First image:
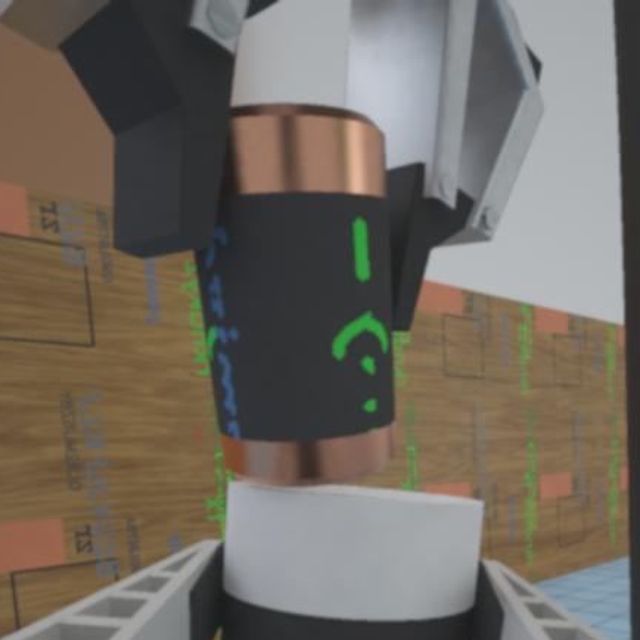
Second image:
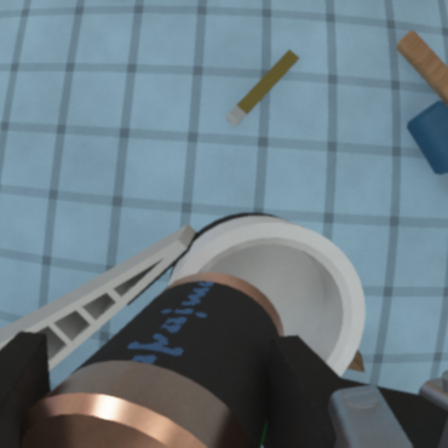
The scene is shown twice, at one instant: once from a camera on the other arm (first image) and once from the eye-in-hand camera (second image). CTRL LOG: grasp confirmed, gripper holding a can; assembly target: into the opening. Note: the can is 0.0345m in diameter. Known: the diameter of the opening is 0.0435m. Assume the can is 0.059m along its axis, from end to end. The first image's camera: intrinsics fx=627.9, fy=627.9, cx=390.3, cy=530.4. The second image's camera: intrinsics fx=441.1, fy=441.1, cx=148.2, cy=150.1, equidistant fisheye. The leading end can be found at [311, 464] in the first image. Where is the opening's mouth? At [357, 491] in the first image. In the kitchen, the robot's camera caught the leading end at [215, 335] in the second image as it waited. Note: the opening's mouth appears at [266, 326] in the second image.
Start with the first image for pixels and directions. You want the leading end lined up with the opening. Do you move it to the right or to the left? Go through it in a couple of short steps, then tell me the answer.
Leading end at [311, 464], opening at [357, 491]
Gap along the axis ≈ 5.2 mm
Pushed straight in, it lands at [310, 489]
Its miss has a component of 47.4 px to the left
Scale that way ≈ 4.75 px/mm
Offset = 47.4 / 4.75 = 10.0 mm
Answer: right
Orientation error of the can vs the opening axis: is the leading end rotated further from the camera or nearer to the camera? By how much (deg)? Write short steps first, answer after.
If it were straight, the can would be seen about 90° from end-on
It's seen about 75° from end-on
Its rear end leans 90 - 75 = 15° nearer to the camera, so its leading end points further from the camera
Answer: 15 degrees further
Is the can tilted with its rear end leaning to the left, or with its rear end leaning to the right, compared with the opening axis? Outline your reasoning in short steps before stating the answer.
Leading end at [311, 464]
50 mm back along its center line: [287, 185]
If it were straight, that would be at [329, 206]
The difference has a component of 37.9 px to the left
At about 5.51 px/mm, that's 37.9 / 5.51 = 6.9 mm
Its rear end leans asin(6.9 / 50) = 8° that way, so its leading end points to the right
Answer: left
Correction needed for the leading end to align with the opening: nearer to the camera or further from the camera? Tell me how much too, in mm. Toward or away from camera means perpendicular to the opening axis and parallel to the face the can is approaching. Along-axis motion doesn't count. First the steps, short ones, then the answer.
The first image: leading end at [311, 464], opening at [357, 491]
The second image: leading end at [215, 335], opening at [266, 326]
Let g be the gap along the axis, d the offset away from the first image's camera, and s the offset to the right in the first image
s ≈ -10.0 mm
In the first image it looks 4.7 mm out along the axis: 1.0 g + 0.04 d = 4.7
In the second image it looks -12.2 mm across the axis (right is positive): 0.95 d + 0.32 s = -12.2
Solving: g = 5.1 mm, d = -9.5 mm
Answer: 9.5 mm further
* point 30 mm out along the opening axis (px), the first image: [368, 352]
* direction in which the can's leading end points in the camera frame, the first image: [0.04, 0.93, 0.37]
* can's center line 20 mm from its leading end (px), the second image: [192, 374]
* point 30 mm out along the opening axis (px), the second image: [291, 374]
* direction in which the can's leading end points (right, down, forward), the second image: [0.36, -0.03, 0.93]
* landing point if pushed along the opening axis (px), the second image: [214, 328]
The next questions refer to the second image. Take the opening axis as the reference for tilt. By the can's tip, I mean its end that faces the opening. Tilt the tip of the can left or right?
Left
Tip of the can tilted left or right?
Right
